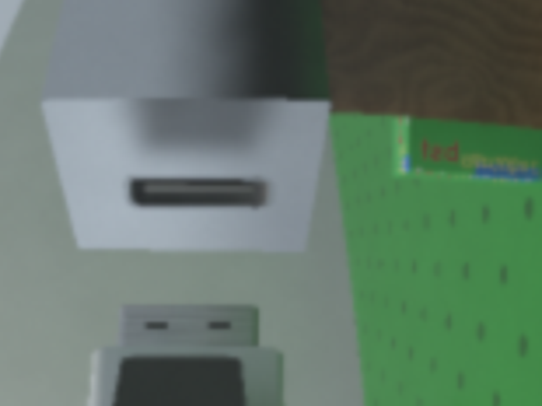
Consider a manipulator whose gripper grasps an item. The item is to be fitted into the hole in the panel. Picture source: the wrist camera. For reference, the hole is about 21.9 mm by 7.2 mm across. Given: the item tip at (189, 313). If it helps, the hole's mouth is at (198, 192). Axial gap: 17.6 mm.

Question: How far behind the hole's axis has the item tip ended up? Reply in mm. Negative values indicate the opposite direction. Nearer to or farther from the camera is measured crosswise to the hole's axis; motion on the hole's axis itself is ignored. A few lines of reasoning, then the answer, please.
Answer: Tip at (189, 313), hole at (198, 192)
Gap along the axis ≈ 17.6 mm
Pushed straight in, it lands at (193, 221)
Its miss has a component of 29.1 px away from the viewer
Scale that way ≈ 3.66 px/mm
Offset = 29.1 / 3.66 = 8.0 mm
Answer: +8.0

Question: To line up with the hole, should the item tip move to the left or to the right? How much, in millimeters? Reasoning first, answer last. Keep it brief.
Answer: Tip at (189, 313), hole at (198, 192)
Gap along the axis ≈ 17.6 mm
Pushed straight in, it lands at (193, 221)
Its miss has a component of 4.6 px to the left
Scale that way ≈ 6.2 px/mm
Offset = 4.6 / 6.2 = 0.7 mm
Answer: 0.7 mm right
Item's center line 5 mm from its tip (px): (188, 342)
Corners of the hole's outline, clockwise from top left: (127, 178), (270, 179), (267, 207), (131, 205)
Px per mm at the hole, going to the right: 6.4
